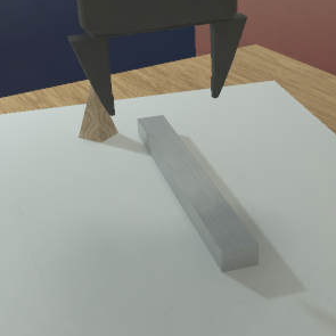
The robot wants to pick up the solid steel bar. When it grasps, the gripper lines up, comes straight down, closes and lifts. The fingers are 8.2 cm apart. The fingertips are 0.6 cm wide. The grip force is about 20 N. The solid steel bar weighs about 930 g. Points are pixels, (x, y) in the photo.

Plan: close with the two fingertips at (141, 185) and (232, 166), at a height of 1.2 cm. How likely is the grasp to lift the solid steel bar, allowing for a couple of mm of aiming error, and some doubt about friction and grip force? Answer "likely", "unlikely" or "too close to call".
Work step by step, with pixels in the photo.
Way in: clear.
The fingers overlap it by 0.5 cm from their tips.
Width at the pads: 2.7 cm
Once gripped, the pads press on it head-on.
Weight: about 930 g
Center of mass: (187, 179), 0.1 cm horizontally from the middle of where it's gripped
The pads can hold that.
Answer: likely
